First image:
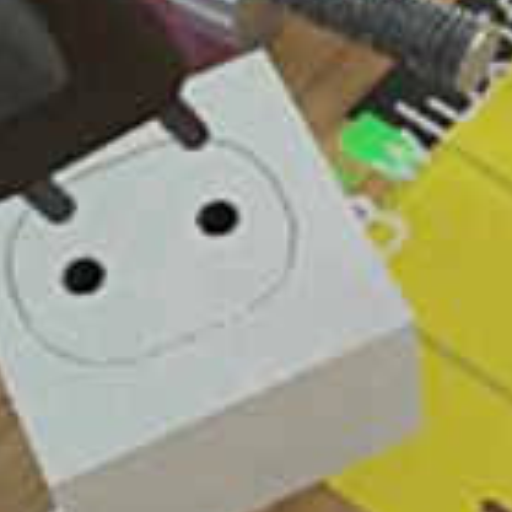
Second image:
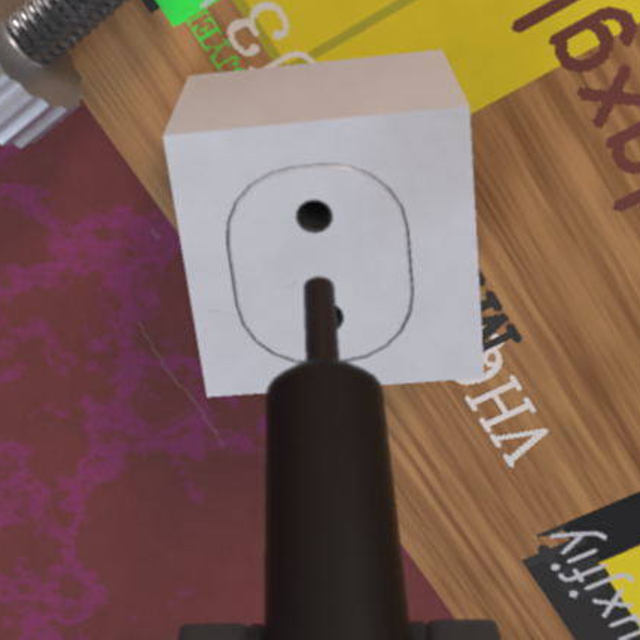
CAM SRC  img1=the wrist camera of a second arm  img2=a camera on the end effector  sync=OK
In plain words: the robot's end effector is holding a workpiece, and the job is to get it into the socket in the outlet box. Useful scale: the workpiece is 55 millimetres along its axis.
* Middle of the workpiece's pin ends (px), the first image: [129, 174]
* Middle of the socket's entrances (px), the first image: [151, 246]
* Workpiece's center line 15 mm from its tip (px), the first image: [77, 123]
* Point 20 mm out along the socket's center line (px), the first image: [129, 163]
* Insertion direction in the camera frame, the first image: [0.02, 0.58, 0.81]
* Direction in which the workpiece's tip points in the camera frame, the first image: [0.27, 0.44, 0.85]
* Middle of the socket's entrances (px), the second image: [320, 268]
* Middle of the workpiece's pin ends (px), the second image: [320, 329]
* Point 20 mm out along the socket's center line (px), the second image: [321, 335]
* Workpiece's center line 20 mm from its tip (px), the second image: [326, 449]
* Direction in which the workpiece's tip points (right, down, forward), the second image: [0.02, -0.59, 0.81]
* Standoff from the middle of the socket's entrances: 17.7 mm
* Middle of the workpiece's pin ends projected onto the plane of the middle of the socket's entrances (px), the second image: [319, 270]
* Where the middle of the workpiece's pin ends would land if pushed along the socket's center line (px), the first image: [148, 247]
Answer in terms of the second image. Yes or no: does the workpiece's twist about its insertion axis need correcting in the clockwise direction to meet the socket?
No
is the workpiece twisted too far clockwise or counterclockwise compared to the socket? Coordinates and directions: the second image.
clockwise
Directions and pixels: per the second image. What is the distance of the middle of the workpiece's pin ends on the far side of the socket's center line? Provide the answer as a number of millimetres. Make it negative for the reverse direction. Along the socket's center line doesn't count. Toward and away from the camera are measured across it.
0.4
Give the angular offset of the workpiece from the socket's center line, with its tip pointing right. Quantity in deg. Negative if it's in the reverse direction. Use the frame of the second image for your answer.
-2
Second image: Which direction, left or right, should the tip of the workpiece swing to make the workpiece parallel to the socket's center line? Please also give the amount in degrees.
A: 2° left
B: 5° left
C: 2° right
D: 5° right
C
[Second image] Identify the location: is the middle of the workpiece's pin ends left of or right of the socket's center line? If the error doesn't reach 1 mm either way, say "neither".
neither
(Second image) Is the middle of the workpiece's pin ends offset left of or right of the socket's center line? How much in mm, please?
0.1 mm left
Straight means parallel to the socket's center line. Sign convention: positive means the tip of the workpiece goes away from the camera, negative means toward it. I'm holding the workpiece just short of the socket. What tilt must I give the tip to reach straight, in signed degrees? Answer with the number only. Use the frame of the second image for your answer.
17
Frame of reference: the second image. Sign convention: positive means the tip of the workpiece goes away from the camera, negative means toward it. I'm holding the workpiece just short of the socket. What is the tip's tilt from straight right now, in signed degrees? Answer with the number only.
-17
